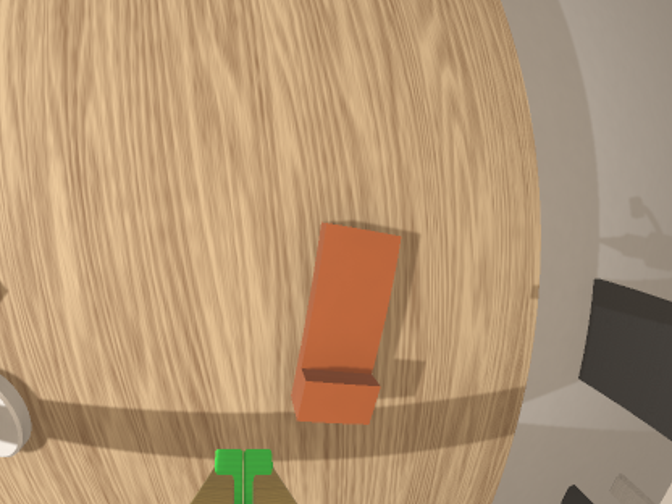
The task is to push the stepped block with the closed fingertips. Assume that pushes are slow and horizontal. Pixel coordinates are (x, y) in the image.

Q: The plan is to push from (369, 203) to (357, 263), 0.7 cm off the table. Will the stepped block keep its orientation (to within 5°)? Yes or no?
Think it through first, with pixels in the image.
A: In the image, it goes mostly down.
The center of mass is at (343, 339).
The push's line passes through the center of mass.
Pushing down, through the center of mass, slides it with almost no turn.
Answer: Yes
